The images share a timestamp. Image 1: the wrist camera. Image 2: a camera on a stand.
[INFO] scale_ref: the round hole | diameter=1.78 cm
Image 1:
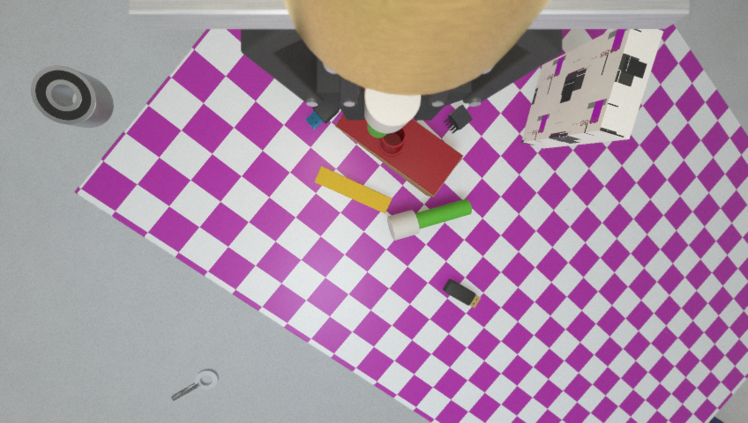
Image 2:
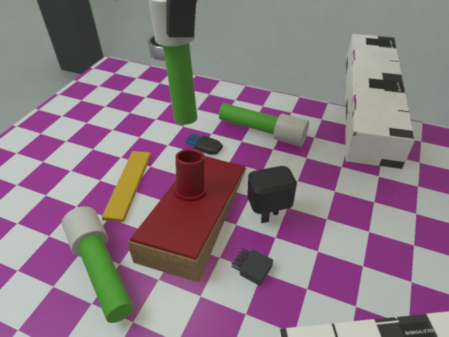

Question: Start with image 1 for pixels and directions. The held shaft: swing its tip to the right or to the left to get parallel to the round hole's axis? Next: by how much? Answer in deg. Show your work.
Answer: Tip at [378, 126]
50 mm back along its center line: [385, 112]
If it were straight, that would be at [379, 101]
The difference has a component of 6.0 px to the right
At about 1.75 px/mm, that's 6.0 / 1.75 = 3.4 mm
Its tail end leans asin(3.4 / 50) = 4° that way, so its tip points to the left
=> right, 4°

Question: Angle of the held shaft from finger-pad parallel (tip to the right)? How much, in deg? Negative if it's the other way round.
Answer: -3

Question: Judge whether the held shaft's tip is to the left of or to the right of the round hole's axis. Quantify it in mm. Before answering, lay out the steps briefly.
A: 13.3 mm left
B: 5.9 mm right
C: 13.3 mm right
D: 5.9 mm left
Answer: Tip at [378, 126], round hole at [393, 134]
Gap along the axis ≈ 24.2 mm
Pushed straight in, it lands at [378, 134]
Its miss has a component of 15.7 px to the left
Scale that way ≈ 1.18 px/mm
Offset = 15.7 / 1.18 = 13.3 mm
=> A

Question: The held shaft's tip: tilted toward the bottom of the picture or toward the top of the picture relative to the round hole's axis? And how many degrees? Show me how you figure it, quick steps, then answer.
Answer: Tip at [378, 126]
50 mm back along its center line: [385, 112]
If it were straight, that would be at [379, 101]
The difference has a component of 11.1 px toward the bottom of the picture
At about 1.77 px/mm, that's 11.1 / 1.77 = 6.3 mm
Its tail end leans asin(6.3 / 50) = 7° that way, so its tip points toward the top of the picture
=> up, 7°

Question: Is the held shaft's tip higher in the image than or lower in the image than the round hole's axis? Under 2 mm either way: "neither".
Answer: neither
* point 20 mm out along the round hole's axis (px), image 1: [395, 127]
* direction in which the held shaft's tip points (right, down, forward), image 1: [-0.06, -0.16, 0.99]
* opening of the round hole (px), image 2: [190, 155]
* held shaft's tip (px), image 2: [186, 118]
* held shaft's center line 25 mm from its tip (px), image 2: [181, 87]
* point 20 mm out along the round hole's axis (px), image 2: [190, 131]
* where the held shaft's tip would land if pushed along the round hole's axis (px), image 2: [186, 147]
